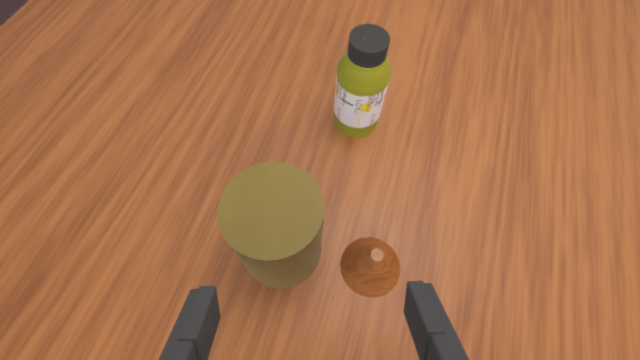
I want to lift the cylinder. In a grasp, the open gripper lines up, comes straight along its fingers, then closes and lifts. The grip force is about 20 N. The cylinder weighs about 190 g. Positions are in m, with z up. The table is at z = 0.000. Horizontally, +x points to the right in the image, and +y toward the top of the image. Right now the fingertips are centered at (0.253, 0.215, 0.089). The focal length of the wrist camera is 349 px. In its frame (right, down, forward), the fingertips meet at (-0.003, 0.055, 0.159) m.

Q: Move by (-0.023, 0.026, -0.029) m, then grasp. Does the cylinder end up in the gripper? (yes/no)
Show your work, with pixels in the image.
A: Open fingertips: (195, 259) and (346, 256)
Their height above the table: 0.060 m
Way in: clear.
The fingers overlap it by 0.015 m from their tips.
They meet a corner or a slope.
That's too steep for friction to hold.
Answer: no

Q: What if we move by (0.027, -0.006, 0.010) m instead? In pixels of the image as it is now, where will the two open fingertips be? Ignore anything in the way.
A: (276, 313) and (475, 308)

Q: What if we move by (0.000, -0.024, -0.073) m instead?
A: (242, 359) and (381, 355)
